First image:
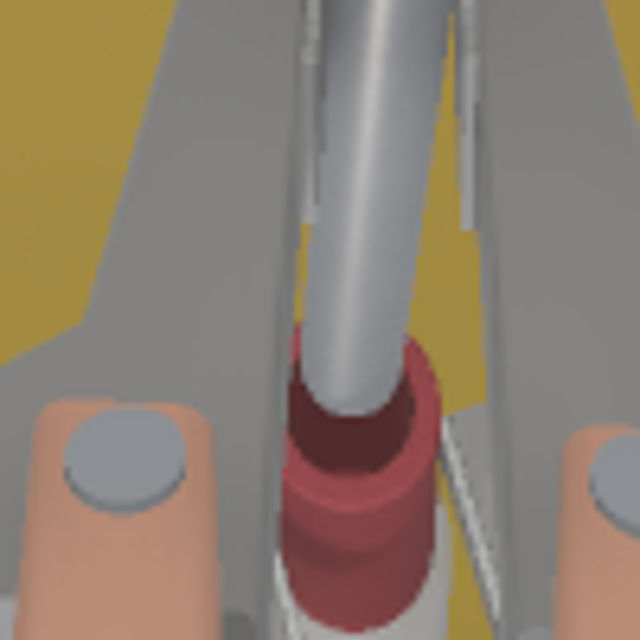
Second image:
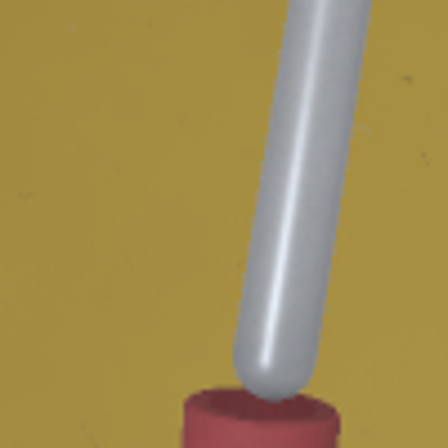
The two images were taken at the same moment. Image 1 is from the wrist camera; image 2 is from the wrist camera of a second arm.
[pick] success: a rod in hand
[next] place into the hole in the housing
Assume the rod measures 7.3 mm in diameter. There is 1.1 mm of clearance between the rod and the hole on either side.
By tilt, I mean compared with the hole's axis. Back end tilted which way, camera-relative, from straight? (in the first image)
Away from the camera.
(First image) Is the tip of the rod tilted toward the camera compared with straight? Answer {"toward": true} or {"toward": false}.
{"toward": true}
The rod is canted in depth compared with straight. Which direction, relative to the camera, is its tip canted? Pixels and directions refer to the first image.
Toward the camera
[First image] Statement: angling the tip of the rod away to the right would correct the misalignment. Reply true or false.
true
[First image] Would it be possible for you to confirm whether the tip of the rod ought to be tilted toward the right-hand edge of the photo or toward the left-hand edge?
It ought to be tilted toward the right-hand edge.
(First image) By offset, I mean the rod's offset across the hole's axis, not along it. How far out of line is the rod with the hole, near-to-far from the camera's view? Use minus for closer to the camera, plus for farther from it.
+1.4 mm
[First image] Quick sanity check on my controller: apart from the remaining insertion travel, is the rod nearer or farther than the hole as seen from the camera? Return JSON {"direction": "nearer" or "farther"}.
{"direction": "farther"}
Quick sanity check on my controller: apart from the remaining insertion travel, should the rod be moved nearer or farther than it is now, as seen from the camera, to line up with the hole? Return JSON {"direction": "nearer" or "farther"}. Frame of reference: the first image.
{"direction": "nearer"}
